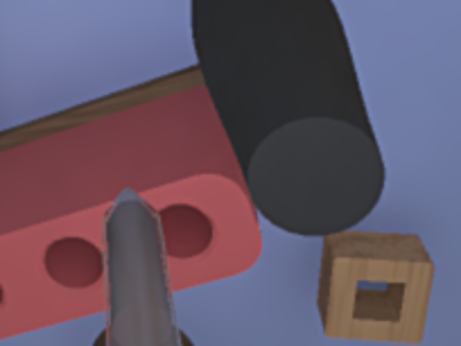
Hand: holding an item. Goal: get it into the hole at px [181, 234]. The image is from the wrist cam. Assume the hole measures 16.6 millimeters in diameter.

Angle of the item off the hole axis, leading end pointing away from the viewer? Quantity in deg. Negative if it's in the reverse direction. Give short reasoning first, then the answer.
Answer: Leading end at (128, 194)
30 mm back along its center line: (137, 282)
If it were straight, that would be at (118, 273)
The difference has a component of 7.9 px away from the viewer
At about 4.27 px/mm, that's 7.9 / 4.27 = 1.9 mm
Its rear end leans asin(1.9 / 30) = 4° that way, so its leading end points toward the viewer
So: -4
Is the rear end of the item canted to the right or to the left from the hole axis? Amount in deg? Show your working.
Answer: Leading end at (128, 194)
30 mm back along its center line: (137, 282)
If it were straight, that would be at (118, 273)
The difference has a component of 19.2 px to the right
At about 5.07 px/mm, that's 19.2 / 5.07 = 3.8 mm
Its rear end leans asin(3.8 / 30) = 7° that way, so its leading end points to the left
So: right, 7°
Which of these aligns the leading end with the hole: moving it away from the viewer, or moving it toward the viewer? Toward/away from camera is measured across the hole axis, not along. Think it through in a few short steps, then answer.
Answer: Leading end at (128, 194), hole at (181, 234)
Gap along the axis ≈ 16.2 mm
Pushed straight in, it lands at (132, 160)
Its miss has a component of 69.9 px toward the viewer
Scale that way ≈ 3.38 px/mm
Offset = 69.9 / 3.38 = 20.7 mm
So: away
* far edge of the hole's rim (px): (179, 261)
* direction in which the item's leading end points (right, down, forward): [-0.02, -0.38, 0.93]
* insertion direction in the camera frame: [0.11, -0.32, 0.94]
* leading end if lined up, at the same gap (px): (181, 273)
